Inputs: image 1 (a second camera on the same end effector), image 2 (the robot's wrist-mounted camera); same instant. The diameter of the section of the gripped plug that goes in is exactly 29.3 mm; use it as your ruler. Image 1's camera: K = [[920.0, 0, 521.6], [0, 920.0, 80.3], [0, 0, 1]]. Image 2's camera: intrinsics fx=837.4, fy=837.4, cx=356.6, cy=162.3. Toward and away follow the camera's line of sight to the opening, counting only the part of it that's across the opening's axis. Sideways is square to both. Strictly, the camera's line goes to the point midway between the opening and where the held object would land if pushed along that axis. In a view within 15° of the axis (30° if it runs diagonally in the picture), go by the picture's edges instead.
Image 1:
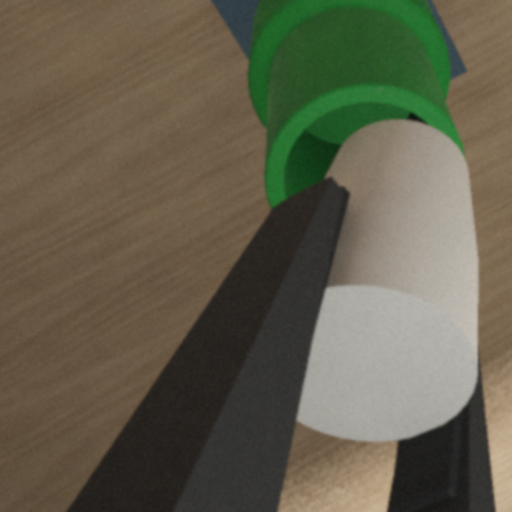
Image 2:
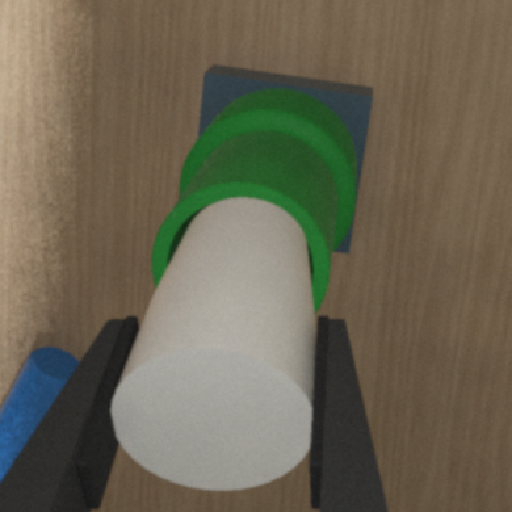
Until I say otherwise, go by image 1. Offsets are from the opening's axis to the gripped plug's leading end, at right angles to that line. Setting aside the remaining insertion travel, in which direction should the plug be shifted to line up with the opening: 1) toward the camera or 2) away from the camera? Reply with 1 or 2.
2
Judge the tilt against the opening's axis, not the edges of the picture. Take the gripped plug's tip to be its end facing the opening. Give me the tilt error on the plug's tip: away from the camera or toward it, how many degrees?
Toward the camera, 7°
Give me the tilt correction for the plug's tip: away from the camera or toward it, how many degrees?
Away from the camera, 7°
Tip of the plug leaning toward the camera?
Yes
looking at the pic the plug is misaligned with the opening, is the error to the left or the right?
to the right
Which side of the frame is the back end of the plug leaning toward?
Left
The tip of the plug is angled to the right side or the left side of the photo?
It is angled to the right side.
